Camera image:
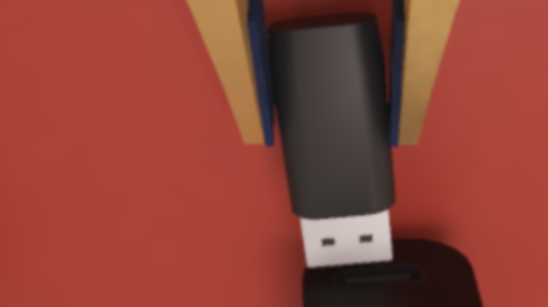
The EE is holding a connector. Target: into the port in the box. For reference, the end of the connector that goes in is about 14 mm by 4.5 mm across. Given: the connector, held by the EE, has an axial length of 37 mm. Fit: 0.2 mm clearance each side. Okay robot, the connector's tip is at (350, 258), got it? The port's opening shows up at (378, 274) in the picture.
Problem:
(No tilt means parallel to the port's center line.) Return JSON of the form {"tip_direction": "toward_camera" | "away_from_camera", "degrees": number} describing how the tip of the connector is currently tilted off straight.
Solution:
{"tip_direction": "toward_camera", "degrees": 9}
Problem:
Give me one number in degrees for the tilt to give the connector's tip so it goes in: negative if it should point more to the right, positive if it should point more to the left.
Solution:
+3°
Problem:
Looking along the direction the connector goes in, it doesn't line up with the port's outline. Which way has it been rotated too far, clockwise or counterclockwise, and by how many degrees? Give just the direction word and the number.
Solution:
clockwise 3
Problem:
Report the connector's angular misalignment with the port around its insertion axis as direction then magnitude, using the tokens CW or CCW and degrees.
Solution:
CW 3
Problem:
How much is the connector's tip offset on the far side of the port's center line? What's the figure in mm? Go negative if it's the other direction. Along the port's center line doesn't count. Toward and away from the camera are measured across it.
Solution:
0.8
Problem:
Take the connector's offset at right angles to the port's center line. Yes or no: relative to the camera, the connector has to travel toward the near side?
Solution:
Yes
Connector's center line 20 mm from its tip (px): (336, 138)
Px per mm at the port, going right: 5.9
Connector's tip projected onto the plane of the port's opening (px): (351, 273)
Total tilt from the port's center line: 9 degrees
